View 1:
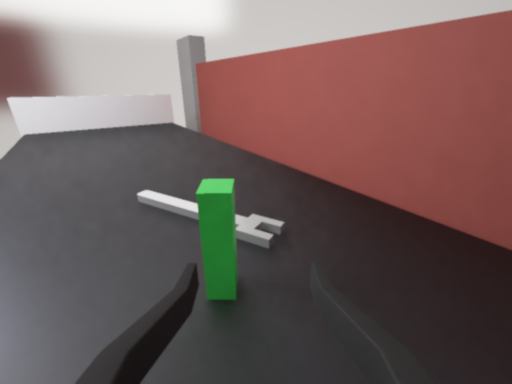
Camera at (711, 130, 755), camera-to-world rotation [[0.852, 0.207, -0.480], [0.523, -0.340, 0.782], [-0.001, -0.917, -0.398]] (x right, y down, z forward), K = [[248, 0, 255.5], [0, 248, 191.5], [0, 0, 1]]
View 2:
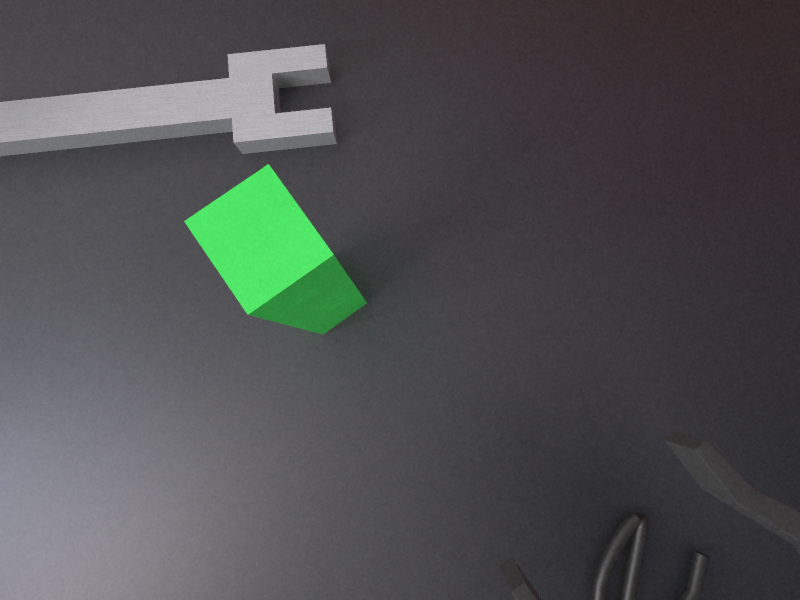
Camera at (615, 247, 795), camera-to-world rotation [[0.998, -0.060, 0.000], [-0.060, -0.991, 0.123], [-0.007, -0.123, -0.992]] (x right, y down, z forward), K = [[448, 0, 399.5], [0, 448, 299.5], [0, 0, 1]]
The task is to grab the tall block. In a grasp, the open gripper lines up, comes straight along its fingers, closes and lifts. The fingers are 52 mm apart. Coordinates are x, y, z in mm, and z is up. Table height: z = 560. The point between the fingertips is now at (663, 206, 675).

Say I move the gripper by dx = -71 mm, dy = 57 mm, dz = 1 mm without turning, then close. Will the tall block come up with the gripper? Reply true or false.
false
